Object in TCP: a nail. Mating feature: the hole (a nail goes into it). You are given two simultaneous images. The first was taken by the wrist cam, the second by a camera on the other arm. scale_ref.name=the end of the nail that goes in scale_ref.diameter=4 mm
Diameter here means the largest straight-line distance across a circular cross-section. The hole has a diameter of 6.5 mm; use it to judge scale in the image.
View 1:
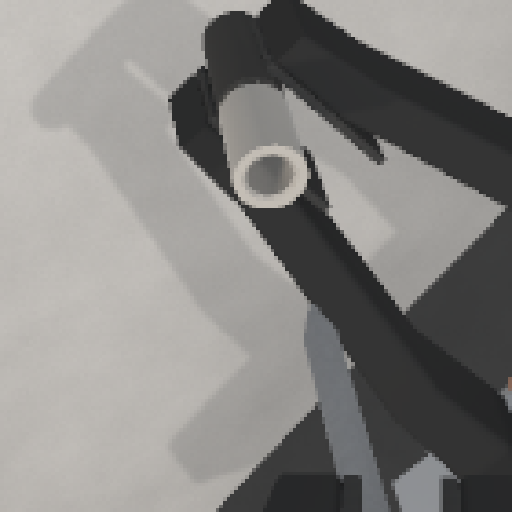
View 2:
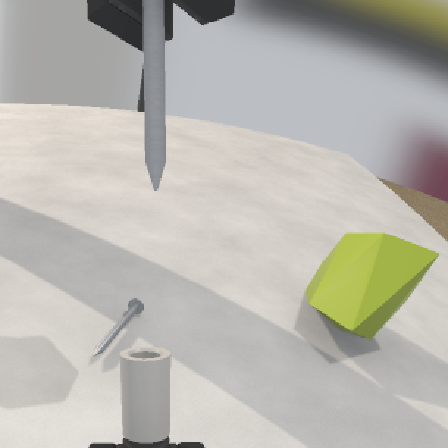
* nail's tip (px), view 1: (311, 305)
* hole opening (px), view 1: (270, 177)
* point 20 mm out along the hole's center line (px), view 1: (293, 262)
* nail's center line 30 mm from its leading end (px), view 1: (363, 493)
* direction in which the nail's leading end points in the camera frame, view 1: [-0.22, -0.75, 0.62]
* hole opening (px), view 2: (145, 353)
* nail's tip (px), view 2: (155, 190)
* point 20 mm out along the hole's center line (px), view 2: (144, 256)
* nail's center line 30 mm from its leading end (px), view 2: (154, 48)
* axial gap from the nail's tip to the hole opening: 33.1 mm
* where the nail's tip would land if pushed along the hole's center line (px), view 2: (156, 349)
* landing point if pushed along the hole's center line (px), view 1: (270, 156)
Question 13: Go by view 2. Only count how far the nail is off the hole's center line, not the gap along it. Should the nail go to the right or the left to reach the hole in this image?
The left
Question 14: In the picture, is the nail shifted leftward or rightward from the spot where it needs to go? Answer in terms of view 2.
It's shifted rightward.
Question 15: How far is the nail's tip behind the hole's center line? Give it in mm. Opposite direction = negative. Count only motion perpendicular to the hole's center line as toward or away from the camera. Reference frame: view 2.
+2.6
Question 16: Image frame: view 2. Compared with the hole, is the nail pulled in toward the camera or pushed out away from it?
Pushed out
